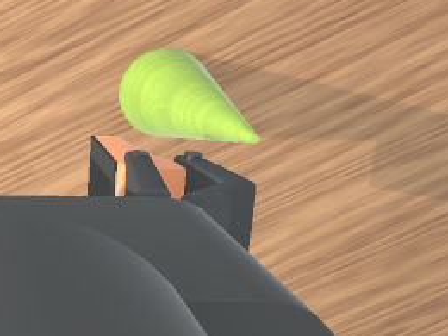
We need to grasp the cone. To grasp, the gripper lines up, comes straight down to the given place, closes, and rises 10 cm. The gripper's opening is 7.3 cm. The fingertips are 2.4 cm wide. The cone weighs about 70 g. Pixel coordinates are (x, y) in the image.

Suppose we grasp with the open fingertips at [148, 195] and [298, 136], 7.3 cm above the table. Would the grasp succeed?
No.
